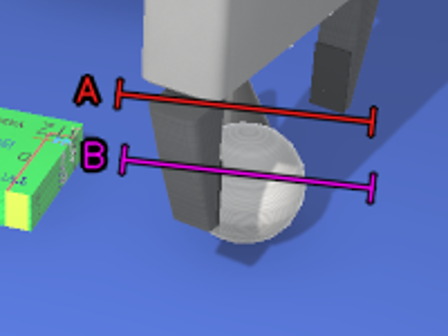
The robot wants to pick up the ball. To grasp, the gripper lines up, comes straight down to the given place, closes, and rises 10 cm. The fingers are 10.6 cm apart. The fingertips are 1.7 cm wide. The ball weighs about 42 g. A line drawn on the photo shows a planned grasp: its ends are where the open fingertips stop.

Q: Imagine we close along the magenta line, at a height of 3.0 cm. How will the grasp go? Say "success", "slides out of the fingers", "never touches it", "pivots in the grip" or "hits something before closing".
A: success
